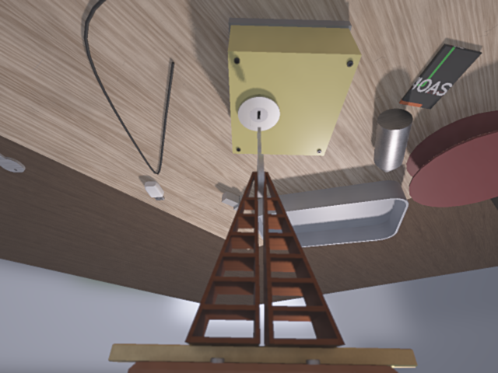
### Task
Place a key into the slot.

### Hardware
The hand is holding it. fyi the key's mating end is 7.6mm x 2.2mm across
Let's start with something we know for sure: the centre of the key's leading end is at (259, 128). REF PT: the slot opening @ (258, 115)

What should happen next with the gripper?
It's lined up and straight, so slide it straight in.
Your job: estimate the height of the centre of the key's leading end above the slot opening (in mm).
14.1
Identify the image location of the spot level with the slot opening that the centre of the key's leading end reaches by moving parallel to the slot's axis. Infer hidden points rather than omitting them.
(258, 115)
